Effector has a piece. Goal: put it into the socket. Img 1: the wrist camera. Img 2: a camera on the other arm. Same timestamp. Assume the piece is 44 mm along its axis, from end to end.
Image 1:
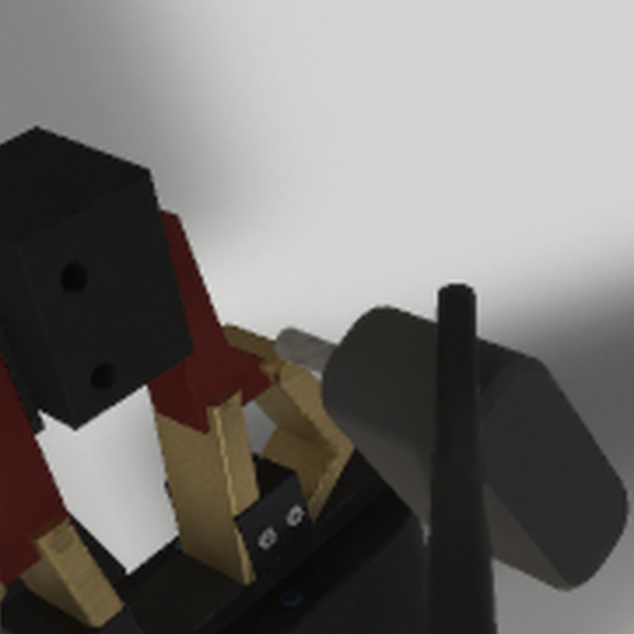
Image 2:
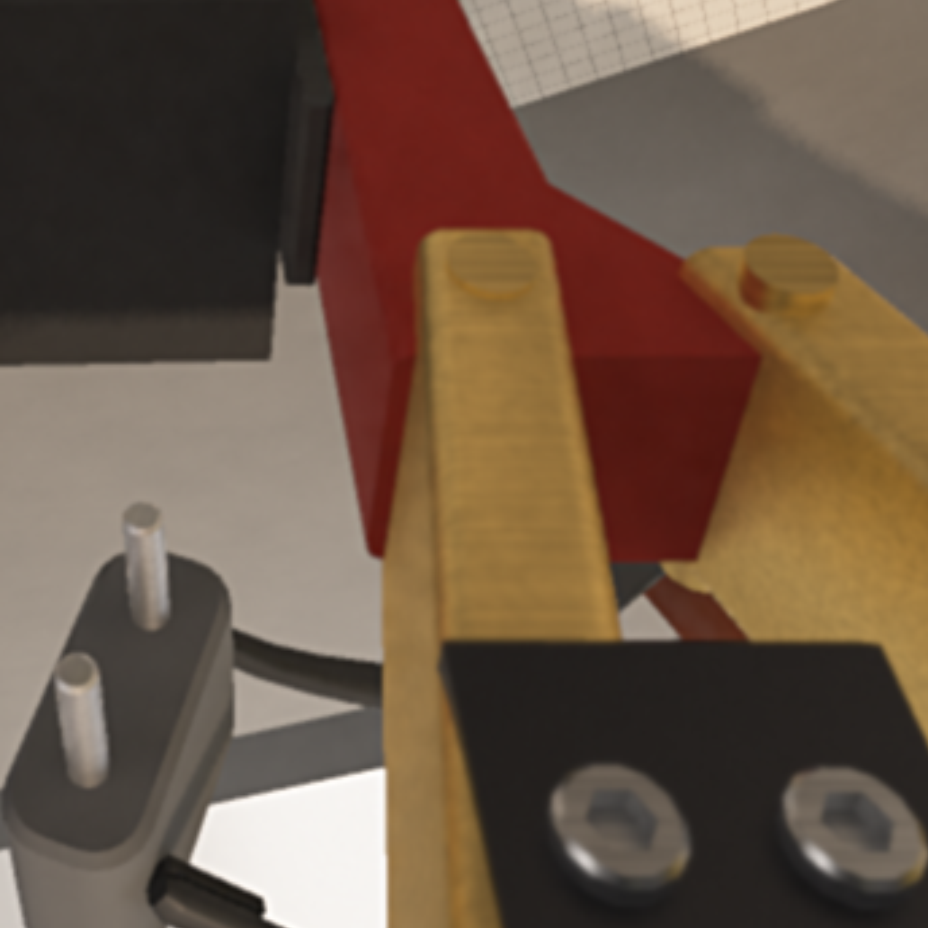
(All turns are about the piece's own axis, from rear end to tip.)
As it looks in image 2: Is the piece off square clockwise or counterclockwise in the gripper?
clockwise

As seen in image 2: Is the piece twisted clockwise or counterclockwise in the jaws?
clockwise

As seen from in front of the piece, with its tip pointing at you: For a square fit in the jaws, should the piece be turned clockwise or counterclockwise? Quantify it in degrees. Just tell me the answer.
counterclockwise, 29°

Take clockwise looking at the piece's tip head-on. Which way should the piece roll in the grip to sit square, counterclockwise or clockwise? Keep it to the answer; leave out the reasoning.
counterclockwise
